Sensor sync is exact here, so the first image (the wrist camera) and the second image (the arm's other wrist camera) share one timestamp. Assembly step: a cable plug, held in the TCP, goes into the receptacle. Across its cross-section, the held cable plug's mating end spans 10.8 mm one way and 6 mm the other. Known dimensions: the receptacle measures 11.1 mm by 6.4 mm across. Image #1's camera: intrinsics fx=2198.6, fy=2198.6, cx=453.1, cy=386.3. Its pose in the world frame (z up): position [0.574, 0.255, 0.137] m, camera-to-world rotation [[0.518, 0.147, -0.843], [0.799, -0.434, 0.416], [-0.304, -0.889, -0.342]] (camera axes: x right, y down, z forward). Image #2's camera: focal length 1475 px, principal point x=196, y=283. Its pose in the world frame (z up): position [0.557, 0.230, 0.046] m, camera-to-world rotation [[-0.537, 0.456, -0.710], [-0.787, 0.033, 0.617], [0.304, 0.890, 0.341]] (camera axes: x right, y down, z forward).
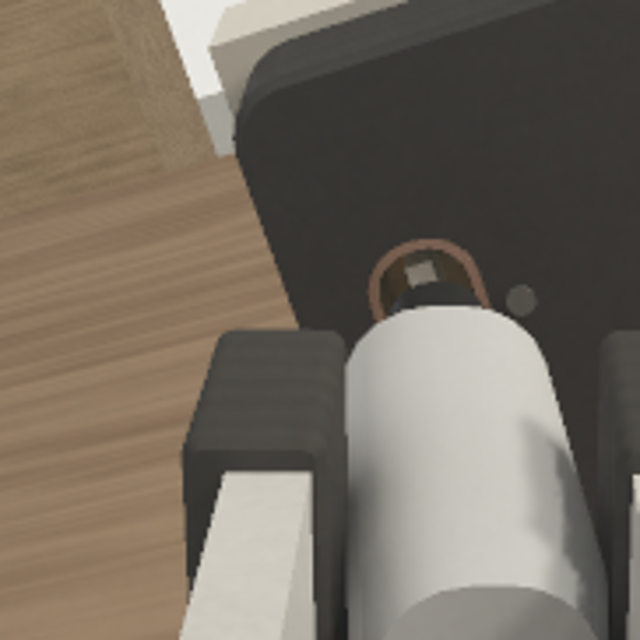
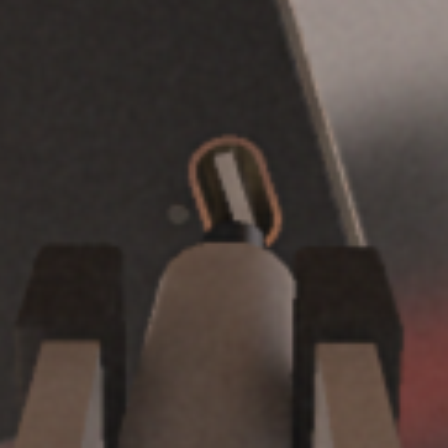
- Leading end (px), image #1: x=437, y=363
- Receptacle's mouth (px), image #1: x=437, y=325
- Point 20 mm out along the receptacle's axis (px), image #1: x=438, y=435
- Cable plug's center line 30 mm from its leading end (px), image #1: x=468, y=568
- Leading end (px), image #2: x=233, y=275
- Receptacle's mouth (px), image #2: x=235, y=196
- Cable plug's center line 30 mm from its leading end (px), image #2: x=210, y=429
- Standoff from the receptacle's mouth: 14.8 mm
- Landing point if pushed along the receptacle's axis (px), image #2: x=235, y=221
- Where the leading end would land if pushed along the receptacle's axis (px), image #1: x=436, y=288
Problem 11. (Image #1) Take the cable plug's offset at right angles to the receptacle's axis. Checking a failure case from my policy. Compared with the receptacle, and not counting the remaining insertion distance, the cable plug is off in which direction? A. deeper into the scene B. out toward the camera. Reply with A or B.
B
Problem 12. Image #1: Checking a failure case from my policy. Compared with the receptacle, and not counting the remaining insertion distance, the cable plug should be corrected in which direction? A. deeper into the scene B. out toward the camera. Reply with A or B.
A
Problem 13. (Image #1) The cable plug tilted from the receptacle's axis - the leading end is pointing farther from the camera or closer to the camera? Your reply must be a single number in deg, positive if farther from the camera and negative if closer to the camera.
1
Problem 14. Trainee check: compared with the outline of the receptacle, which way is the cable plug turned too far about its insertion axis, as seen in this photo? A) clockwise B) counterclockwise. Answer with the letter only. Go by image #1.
A
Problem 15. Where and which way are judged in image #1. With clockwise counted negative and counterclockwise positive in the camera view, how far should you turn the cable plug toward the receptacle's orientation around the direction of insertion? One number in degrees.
+18°
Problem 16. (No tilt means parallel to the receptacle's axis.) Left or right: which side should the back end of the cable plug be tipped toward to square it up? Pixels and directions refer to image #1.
Left
